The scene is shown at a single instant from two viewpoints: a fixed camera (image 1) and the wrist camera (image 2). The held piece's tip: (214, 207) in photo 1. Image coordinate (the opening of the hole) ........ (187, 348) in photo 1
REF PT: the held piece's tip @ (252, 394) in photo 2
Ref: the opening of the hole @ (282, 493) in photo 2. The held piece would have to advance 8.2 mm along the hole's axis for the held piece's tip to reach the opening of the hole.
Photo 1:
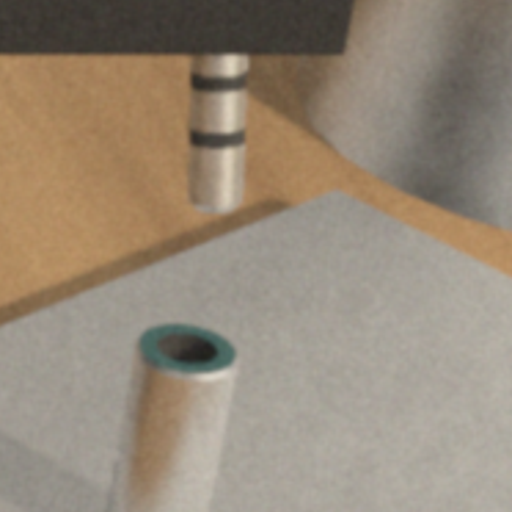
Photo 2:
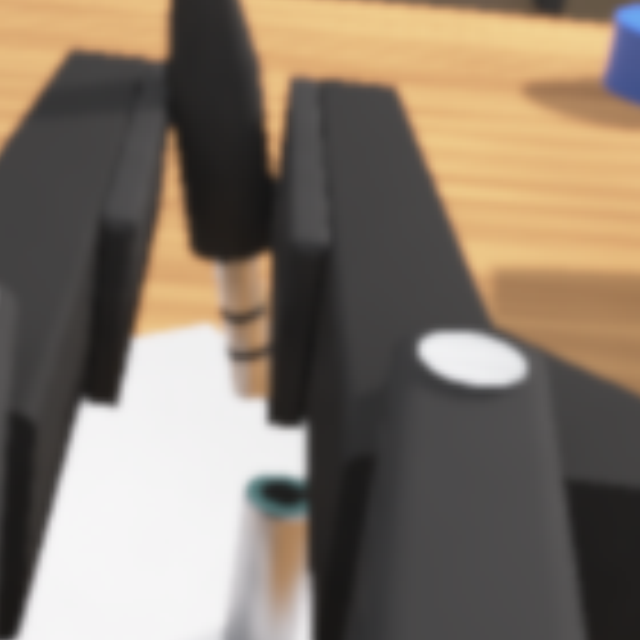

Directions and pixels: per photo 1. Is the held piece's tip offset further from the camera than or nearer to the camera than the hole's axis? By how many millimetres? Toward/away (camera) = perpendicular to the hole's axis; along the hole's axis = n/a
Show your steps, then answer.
Photo 1: tip at (214, 207), hole at (187, 348)
Photo 2: tip at (252, 394), hole at (282, 493)
Let g be the gap along the axis, d the offset away from photo 1's camera, and s the offset to the right in photo 1
s ≈ 0.0 mm
In photo 1 it looks 9.0 mm out along the axis: 0.88 g + 0.47 d = 9.0
In photo 2 it looks -3.5 mm across the axis (right is positive): -0.97 d + 0.23 s = -3.5
Solving: g = 8.3 mm, d = 3.6 mm
So: 3.6 mm further
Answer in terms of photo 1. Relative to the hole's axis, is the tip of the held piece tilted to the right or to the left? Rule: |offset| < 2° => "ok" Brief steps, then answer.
Tip at (214, 207)
10 mm back along its center line: (219, 49)
If it were straight, that would be at (242, 60)
The difference has a component of 24.7 px to the left
At about 16.24 px/mm, that's 24.7 / 16.24 = 1.5 mm
Its back end leans asin(1.5 / 10) = 9° that way, so its tip points to the right
So: Right
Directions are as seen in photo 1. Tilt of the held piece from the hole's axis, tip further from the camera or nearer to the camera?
Nearer
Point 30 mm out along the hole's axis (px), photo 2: (334, 151)
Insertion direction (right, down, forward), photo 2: [-0.11, 0.93, 0.36]
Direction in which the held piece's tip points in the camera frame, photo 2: [0.12, 0.90, 0.43]
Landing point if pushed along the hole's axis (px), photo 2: (240, 480)
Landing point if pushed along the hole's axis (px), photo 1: (192, 322)
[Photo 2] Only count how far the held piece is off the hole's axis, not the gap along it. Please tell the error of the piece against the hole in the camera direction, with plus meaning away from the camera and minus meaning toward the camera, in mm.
+0.9 mm
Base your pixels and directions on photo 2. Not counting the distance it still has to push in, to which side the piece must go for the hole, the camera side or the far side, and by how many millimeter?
To the camera side, 0.9 mm.
